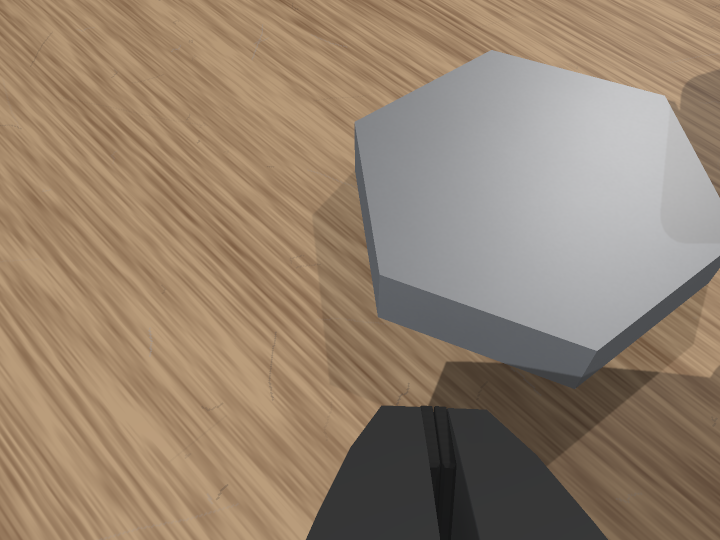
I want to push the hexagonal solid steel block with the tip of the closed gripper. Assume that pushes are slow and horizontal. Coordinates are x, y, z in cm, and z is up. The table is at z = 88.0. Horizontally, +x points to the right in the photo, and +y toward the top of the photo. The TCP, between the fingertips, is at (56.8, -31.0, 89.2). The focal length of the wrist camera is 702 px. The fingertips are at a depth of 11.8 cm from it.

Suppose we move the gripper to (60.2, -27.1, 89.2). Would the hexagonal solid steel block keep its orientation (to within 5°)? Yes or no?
No
